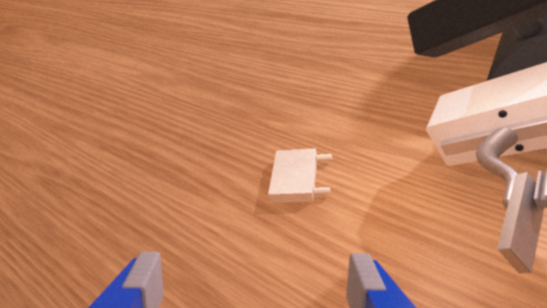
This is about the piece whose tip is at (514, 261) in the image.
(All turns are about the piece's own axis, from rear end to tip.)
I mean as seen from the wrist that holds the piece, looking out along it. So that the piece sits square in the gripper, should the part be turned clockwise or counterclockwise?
counterclockwise
